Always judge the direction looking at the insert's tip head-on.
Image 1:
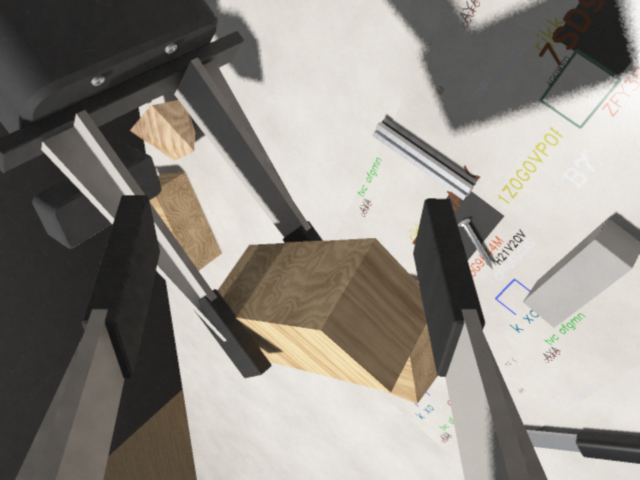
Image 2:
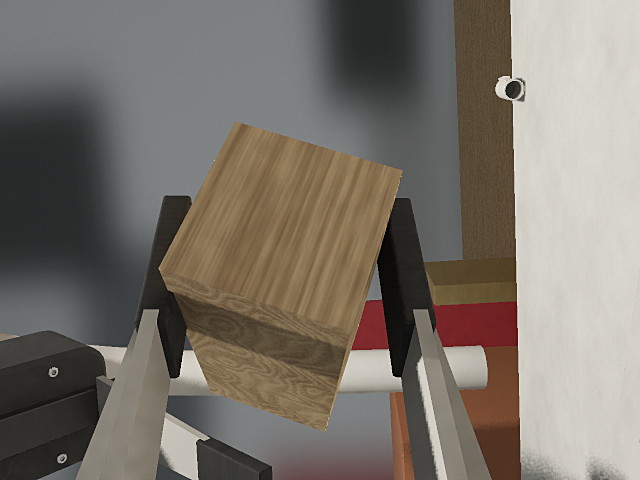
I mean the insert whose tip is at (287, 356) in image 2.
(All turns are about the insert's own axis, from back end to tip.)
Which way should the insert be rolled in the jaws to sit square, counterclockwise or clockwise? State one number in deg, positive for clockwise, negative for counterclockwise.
+19
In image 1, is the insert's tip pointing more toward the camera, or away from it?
Toward
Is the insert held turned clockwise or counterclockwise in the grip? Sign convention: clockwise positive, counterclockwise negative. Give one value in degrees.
-19
